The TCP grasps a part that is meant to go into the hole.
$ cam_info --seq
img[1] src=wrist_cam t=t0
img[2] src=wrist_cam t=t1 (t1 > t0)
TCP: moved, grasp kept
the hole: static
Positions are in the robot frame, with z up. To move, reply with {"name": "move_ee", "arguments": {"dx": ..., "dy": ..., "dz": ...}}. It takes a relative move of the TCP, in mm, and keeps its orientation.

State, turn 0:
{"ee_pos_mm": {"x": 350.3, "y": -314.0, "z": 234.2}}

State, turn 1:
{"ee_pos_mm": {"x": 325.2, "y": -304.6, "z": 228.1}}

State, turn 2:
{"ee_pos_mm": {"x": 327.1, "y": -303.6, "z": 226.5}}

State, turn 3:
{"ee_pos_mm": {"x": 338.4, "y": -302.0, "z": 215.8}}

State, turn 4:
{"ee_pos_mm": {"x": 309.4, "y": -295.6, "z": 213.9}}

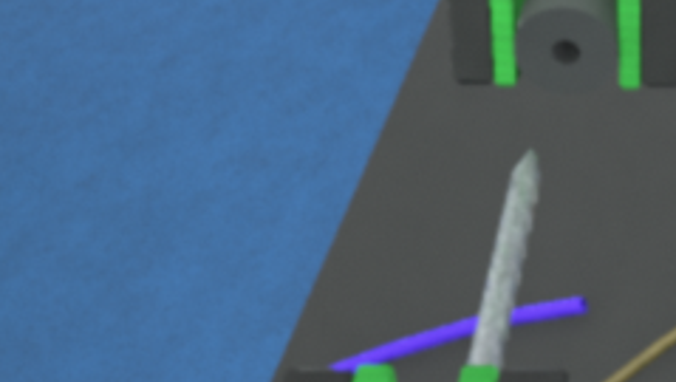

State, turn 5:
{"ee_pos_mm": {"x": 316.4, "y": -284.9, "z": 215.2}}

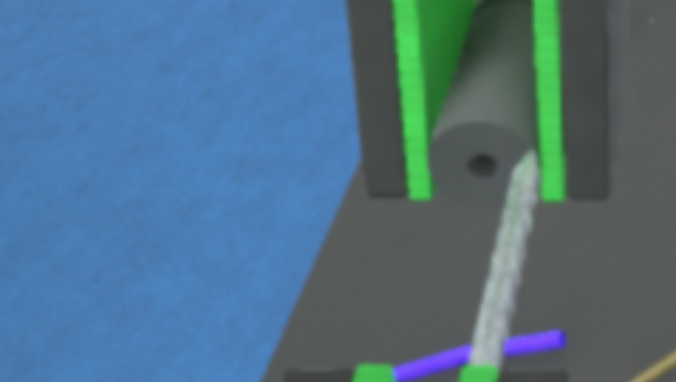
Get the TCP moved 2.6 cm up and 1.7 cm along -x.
{"name": "move_ee", "arguments": {"dx": -17.0, "dy": 0.0, "dz": 26.0}}
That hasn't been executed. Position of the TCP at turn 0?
{"x": 350.3, "y": -314.0, "z": 234.2}
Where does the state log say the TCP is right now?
{"x": 316.4, "y": -284.9, "z": 215.2}
